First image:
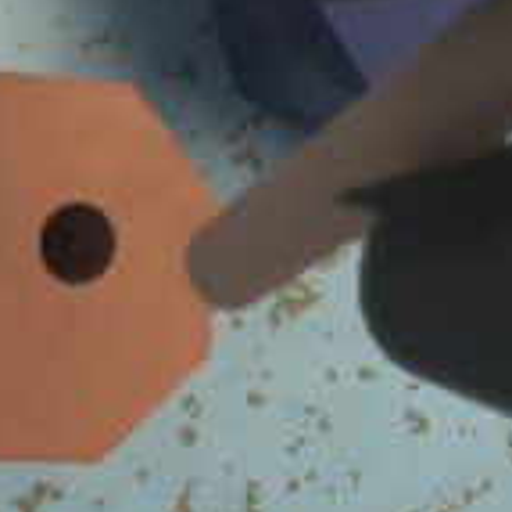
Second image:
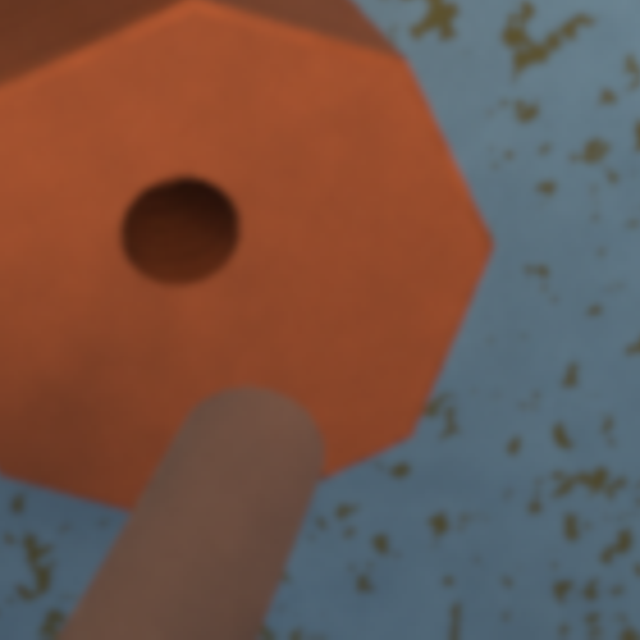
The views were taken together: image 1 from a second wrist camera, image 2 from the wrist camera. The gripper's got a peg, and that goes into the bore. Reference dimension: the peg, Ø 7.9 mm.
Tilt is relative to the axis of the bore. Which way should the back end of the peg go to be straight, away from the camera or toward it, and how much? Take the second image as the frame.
Away from the camera, 7 degrees.
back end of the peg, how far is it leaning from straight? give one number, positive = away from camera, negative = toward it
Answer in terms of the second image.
-7°
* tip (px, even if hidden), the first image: [224, 267]
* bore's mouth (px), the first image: [77, 243]
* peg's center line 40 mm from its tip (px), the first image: [440, 110]
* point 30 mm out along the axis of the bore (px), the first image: [197, 263]
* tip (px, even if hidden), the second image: [253, 445]
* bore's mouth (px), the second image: [180, 231]
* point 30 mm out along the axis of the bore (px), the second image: [239, 404]
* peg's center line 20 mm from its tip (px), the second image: [170, 619]
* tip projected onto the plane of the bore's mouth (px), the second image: [180, 231]
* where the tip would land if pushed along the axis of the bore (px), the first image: [78, 243]
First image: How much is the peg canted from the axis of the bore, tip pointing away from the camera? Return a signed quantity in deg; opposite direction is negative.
7
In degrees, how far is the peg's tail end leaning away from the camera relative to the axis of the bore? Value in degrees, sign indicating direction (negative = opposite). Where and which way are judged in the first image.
-7
